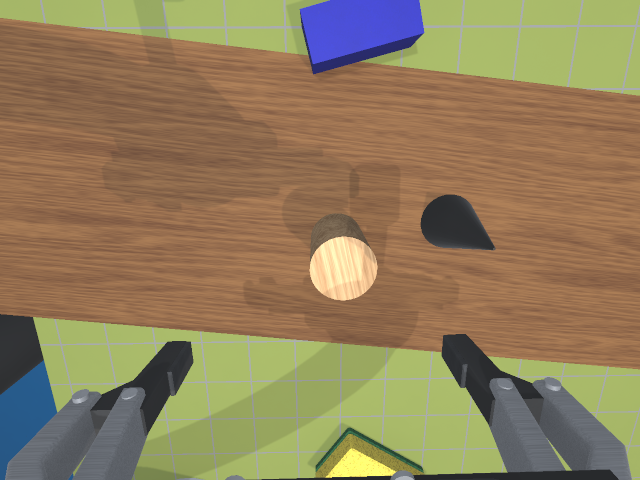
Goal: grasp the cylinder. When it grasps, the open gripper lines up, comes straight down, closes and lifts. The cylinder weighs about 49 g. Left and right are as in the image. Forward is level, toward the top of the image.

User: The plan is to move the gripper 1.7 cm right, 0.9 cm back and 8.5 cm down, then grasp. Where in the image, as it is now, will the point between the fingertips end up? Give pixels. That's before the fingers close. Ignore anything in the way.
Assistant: (343, 285)

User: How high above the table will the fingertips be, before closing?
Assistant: 4.5 cm

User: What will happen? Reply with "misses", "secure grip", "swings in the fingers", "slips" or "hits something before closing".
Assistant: slips
